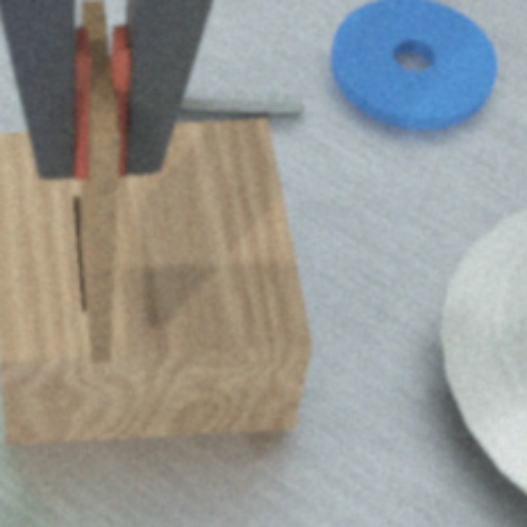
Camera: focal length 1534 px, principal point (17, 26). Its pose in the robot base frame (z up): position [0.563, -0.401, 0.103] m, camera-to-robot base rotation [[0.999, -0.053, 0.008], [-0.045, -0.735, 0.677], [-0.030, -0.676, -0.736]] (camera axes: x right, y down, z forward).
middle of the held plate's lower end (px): (95, 299)
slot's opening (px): (89, 251)
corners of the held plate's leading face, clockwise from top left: (80, 239), (99, 238), (111, 362), (90, 363)
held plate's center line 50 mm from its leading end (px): (98, 138)
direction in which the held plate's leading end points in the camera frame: [0.03, 0.64, 0.77]
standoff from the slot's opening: 10.1 mm
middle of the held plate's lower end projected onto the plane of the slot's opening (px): (94, 328)
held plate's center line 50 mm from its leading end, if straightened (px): (97, 125)
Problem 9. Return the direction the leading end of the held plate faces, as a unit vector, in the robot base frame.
[0.00, 0.05, -1.00]
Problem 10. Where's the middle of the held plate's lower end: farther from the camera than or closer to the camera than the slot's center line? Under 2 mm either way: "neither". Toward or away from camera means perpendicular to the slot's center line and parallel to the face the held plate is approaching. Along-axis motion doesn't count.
closer
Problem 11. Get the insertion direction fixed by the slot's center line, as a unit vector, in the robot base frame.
[0.00, 0.00, -1.00]
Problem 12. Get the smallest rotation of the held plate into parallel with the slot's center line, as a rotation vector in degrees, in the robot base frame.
[-3, 0, 0]
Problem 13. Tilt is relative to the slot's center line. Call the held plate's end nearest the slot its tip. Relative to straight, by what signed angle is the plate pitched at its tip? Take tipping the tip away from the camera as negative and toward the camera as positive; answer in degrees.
-2.9°
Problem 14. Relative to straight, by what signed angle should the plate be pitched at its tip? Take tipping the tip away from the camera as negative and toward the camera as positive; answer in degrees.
+2.9°
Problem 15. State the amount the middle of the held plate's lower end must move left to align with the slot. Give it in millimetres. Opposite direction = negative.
1.1
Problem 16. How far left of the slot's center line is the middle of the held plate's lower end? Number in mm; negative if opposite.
-1.1
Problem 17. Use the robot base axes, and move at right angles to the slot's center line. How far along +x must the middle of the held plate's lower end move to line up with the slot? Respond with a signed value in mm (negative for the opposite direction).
0.4
